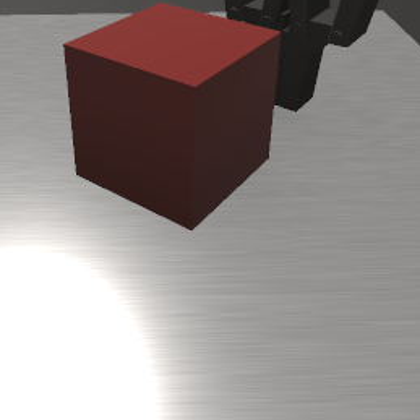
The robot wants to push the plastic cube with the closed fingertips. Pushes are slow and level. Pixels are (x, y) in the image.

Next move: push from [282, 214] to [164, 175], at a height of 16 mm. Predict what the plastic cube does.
It slides, and turns clockwise by about 45° (seen from above).

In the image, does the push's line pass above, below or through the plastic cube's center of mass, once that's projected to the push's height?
Below it

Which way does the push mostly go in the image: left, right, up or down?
left
